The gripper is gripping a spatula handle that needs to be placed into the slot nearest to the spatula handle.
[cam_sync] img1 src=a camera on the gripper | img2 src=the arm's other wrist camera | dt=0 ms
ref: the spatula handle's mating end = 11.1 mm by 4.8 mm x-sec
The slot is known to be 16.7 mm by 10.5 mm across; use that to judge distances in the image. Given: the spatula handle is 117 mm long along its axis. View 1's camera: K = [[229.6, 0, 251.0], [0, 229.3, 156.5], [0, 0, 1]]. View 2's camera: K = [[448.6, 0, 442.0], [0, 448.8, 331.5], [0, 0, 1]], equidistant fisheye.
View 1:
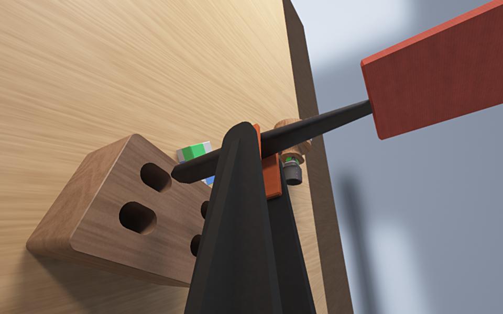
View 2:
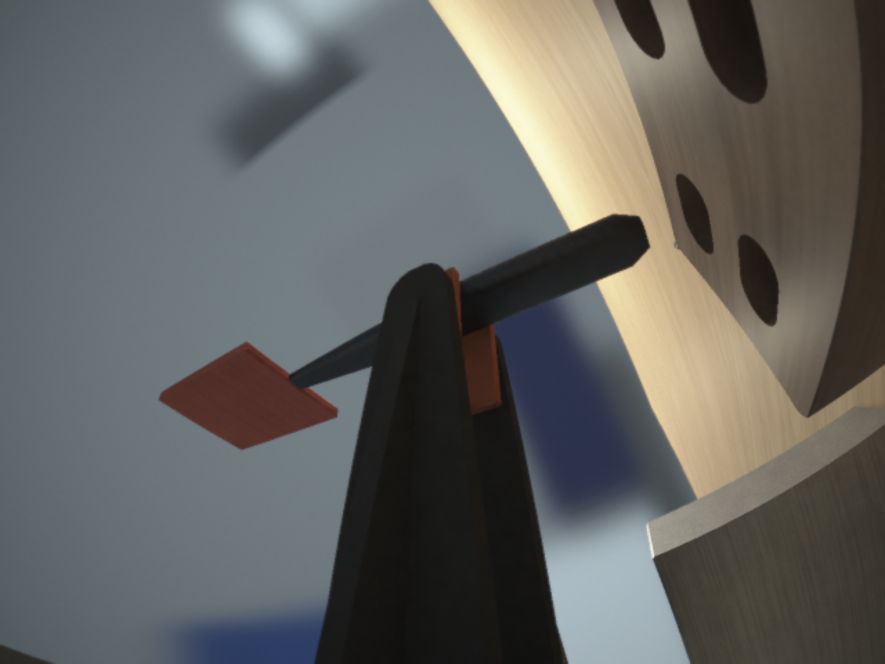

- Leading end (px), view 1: (176, 177)
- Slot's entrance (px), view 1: (156, 178)
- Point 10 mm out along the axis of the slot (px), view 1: (172, 174)
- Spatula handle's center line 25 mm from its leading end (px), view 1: (224, 159)
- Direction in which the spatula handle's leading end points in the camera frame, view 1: [-0.86, 0.30, 0.41]
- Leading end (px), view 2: (644, 231)
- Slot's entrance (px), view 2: (695, 215)
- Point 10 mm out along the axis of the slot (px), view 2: (648, 240)
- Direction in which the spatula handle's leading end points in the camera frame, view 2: [0.86, -0.36, -0.36]
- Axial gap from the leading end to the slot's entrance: 10.3 mm
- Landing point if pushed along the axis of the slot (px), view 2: (693, 205)
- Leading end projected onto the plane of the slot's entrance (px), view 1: (160, 181)
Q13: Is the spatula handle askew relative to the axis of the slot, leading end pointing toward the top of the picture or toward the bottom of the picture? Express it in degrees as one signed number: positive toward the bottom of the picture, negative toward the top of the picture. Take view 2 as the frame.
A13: 5
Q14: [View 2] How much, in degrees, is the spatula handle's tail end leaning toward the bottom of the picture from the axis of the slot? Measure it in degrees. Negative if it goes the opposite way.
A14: -5
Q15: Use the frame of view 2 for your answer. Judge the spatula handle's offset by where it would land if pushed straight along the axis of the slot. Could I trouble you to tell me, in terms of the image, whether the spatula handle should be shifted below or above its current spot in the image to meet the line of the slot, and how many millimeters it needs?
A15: Below, 1.6 mm
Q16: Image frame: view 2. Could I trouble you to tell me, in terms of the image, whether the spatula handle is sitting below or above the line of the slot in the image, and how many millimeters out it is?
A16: Above, 1.6 mm
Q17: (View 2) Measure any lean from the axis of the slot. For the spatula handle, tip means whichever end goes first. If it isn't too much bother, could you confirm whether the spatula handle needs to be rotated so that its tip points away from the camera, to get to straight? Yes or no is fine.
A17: Yes
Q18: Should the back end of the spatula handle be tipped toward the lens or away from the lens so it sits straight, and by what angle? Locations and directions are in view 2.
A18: Toward the lens, 5°
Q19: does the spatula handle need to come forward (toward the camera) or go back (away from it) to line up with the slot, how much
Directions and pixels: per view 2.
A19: back, 1.8 mm
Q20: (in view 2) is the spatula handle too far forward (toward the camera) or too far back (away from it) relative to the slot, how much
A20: too far forward, 1.8 mm
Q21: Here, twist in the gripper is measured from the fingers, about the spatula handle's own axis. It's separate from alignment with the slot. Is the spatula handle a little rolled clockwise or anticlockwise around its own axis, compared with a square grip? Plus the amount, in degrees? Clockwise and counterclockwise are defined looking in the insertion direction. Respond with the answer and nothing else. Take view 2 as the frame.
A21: 0 degrees
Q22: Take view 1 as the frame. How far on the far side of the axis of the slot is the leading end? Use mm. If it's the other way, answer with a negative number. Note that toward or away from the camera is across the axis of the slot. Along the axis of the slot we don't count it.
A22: 1.6
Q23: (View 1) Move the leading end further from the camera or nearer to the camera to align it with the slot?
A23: Nearer
